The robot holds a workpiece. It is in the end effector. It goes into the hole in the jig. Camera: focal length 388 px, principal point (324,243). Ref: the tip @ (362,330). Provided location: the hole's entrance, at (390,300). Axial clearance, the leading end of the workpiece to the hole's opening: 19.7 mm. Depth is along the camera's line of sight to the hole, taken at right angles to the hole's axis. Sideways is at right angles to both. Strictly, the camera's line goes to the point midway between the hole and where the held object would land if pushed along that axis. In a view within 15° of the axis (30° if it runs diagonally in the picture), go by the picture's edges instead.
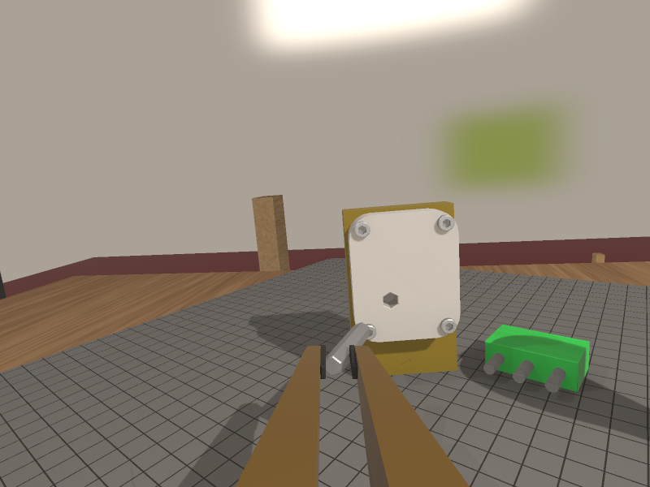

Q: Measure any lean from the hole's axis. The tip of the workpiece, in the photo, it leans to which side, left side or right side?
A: right
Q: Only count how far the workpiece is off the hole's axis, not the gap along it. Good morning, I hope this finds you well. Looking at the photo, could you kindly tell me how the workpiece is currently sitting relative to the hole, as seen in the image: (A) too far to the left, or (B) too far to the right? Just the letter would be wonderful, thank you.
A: A
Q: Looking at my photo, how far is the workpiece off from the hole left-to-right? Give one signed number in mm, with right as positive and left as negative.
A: -14.7 mm
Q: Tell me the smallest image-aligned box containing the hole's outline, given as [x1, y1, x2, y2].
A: [383, 293, 397, 308]
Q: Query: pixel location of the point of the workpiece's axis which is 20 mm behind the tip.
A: (343,352)
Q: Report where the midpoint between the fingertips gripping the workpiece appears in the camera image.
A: (337,350)
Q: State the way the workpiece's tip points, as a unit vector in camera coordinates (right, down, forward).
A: [0.39, -0.17, 0.90]
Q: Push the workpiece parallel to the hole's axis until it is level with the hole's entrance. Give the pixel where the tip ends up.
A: (357,311)
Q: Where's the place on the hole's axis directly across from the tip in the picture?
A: (399,317)
